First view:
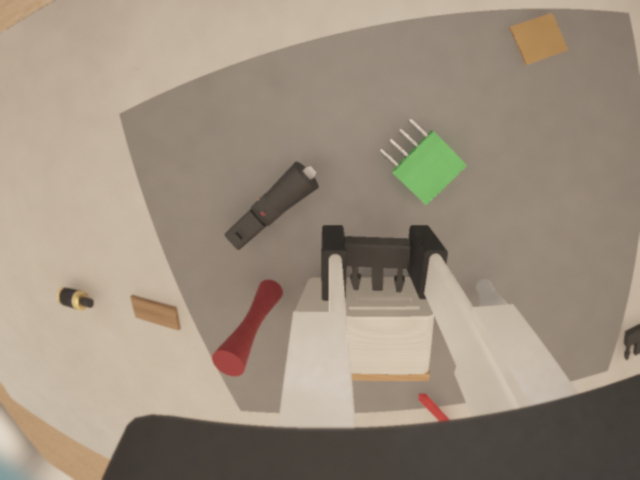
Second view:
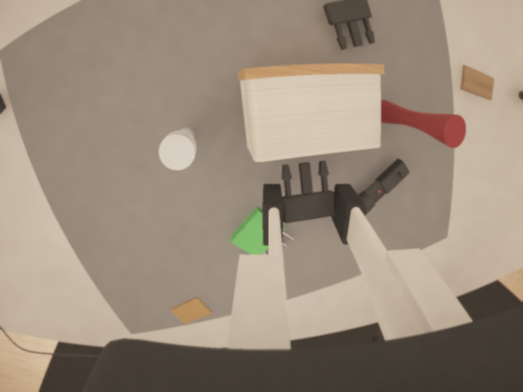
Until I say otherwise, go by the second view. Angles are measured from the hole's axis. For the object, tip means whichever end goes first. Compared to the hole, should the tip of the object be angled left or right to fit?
Right.
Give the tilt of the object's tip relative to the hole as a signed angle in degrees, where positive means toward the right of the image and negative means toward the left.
-3°
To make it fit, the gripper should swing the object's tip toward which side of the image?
Right
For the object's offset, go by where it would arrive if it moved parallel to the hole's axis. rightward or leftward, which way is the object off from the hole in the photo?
rightward
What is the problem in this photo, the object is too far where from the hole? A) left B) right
B
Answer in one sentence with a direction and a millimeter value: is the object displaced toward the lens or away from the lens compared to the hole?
It is displaced 2.6 mm away from the lens.
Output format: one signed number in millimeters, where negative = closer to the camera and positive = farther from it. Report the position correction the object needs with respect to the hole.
-2.6
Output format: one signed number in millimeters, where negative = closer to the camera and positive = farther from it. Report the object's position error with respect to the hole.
2.6
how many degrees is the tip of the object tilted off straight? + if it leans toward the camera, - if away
-17°
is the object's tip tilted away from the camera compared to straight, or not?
yes
